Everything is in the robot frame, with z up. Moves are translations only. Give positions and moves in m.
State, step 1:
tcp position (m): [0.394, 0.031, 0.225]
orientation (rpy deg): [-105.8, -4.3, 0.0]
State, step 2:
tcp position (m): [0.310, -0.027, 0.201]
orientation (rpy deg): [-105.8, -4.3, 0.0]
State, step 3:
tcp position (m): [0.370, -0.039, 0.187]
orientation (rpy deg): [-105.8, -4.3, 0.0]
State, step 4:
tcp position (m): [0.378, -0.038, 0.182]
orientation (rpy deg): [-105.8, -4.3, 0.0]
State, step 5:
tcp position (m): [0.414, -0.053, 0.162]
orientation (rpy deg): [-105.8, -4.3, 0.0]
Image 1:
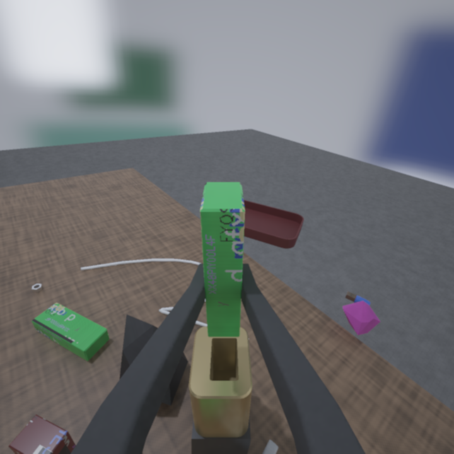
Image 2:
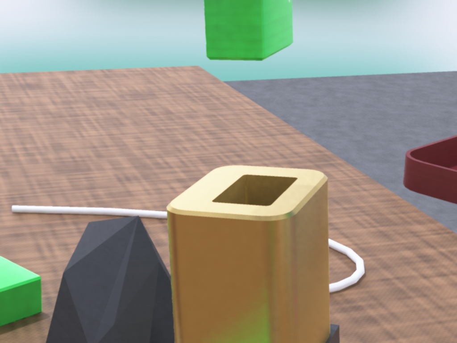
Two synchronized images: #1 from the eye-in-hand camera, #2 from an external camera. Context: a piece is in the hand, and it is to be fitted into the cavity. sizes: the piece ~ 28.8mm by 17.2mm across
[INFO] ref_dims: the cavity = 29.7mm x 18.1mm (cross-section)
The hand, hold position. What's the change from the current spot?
[0.000, 0.000, 0.000]

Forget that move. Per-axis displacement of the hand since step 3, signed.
[0.044, -0.014, -0.025]
